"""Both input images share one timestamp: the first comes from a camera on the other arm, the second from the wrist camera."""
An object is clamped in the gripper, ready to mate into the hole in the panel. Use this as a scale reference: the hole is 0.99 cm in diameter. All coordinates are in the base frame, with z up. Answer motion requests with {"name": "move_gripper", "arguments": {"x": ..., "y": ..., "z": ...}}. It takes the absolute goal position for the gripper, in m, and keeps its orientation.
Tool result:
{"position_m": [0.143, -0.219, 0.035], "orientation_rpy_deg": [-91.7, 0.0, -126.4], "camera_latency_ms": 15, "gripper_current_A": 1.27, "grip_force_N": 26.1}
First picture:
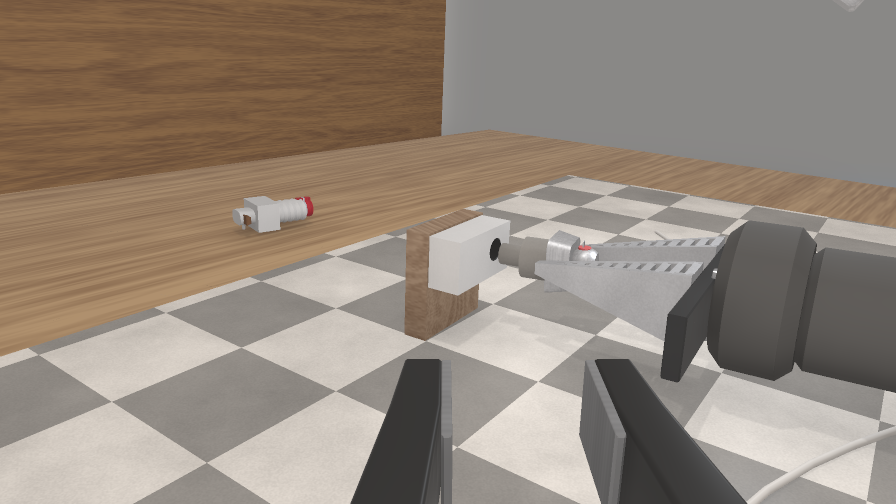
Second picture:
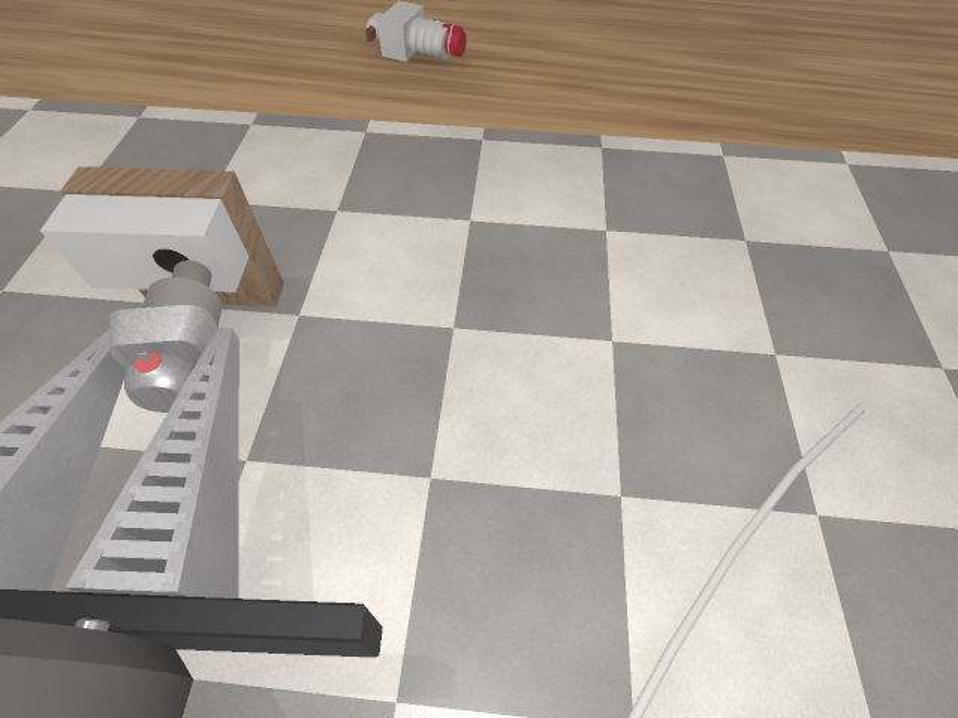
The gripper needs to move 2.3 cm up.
{"name": "move_gripper", "arguments": {"x": 0.143, "y": -0.219, "z": 0.058}}
